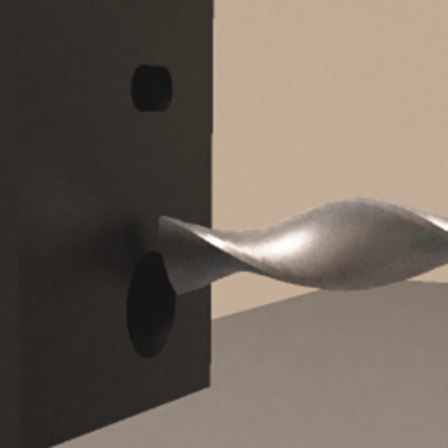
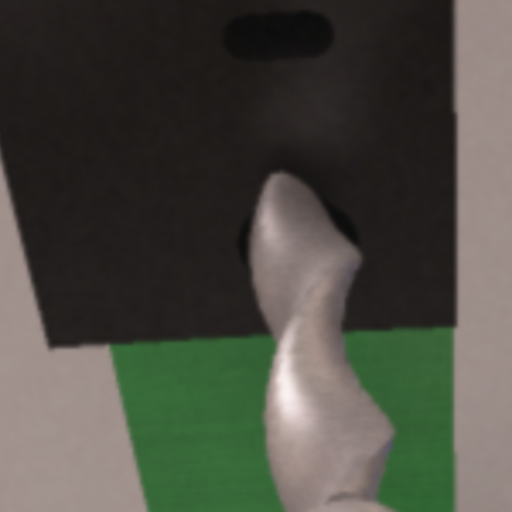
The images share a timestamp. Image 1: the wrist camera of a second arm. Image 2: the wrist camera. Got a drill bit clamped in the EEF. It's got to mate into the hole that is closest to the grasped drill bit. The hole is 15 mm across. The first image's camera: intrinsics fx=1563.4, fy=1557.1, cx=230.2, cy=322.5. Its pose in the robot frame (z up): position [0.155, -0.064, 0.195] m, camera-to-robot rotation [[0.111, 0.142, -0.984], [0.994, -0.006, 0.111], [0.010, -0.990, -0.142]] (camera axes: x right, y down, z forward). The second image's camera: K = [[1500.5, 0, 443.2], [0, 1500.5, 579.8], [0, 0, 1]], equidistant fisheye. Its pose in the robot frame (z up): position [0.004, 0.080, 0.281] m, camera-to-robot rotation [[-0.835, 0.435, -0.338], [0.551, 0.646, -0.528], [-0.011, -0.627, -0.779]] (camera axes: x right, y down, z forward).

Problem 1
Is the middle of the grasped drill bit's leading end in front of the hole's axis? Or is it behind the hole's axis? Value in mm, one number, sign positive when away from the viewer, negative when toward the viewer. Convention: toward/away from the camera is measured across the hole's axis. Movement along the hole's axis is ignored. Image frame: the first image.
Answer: -0.2
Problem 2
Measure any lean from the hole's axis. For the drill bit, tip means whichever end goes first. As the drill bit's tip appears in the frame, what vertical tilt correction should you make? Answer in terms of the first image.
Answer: Tip tilted up
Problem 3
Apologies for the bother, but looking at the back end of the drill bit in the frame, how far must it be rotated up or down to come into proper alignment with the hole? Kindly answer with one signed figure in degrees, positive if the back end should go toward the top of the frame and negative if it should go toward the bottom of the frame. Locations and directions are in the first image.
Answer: -6.4°
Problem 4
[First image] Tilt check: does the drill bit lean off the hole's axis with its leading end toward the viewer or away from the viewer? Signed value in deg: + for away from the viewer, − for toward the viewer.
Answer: -5.0
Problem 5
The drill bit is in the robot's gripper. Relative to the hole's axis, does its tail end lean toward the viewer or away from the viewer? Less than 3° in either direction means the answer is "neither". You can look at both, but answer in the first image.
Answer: Away
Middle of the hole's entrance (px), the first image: (151, 304)
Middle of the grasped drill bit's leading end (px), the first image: (170, 255)
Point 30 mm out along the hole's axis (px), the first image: (356, 319)
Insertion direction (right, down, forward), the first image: [-0.91, -0.07, 0.41]
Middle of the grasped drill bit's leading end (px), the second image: (299, 212)
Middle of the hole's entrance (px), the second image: (298, 244)
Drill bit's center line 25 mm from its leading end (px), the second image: (315, 333)
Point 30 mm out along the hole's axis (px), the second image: (292, 416)
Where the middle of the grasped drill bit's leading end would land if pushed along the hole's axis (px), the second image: (299, 199)
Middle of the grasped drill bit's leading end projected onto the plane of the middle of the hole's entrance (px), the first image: (154, 254)
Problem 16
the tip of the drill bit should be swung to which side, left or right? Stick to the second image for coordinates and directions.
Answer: right
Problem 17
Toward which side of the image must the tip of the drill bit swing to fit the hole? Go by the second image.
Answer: Right
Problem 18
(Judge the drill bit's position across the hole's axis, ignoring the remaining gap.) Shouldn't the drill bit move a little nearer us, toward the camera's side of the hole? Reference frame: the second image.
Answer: No
